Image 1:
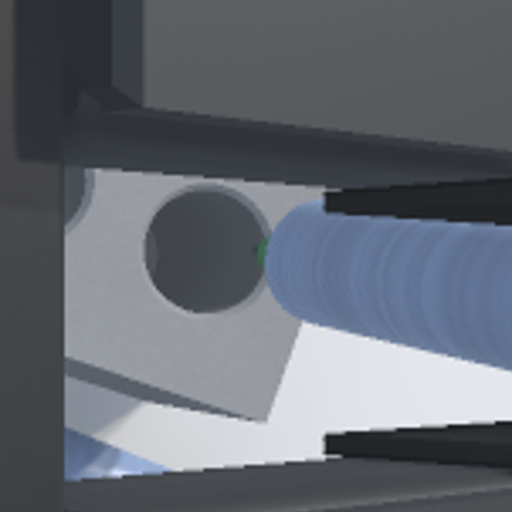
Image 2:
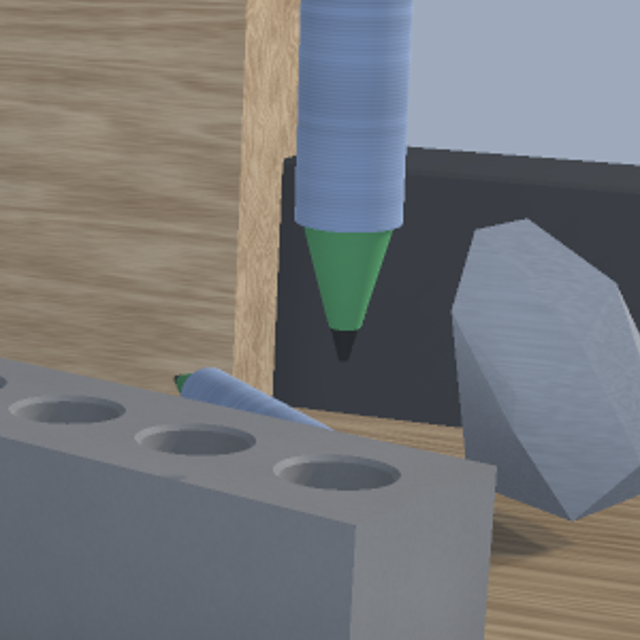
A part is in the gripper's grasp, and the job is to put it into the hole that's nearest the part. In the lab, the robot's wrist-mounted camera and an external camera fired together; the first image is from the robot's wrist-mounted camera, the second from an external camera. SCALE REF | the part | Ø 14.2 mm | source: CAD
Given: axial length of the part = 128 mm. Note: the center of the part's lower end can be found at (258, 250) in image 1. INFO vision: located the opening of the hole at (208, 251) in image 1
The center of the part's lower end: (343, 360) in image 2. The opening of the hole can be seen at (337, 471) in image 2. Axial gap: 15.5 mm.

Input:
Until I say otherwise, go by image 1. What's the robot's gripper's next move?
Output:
Swing the part's tail end 4.2° toward the top of the picture, pivoting on its leading end. Then push it straight in.
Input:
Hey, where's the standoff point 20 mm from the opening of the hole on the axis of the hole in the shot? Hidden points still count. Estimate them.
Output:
(272, 250)
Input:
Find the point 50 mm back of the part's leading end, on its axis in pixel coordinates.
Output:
(462, 285)
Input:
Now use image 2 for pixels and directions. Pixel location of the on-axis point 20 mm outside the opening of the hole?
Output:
(344, 328)
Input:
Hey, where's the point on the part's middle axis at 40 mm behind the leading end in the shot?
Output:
(354, 59)
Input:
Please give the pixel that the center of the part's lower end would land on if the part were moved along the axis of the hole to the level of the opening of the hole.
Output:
(337, 471)
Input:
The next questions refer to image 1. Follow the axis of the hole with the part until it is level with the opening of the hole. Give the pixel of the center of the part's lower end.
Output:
(209, 251)
